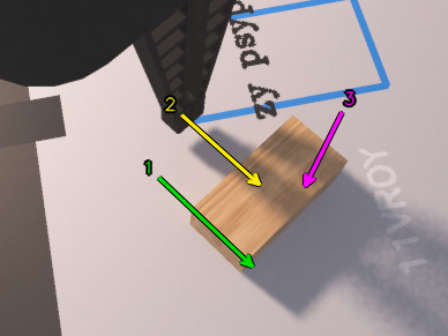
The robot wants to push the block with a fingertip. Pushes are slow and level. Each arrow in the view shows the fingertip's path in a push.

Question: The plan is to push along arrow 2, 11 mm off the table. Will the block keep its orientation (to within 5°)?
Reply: Yes
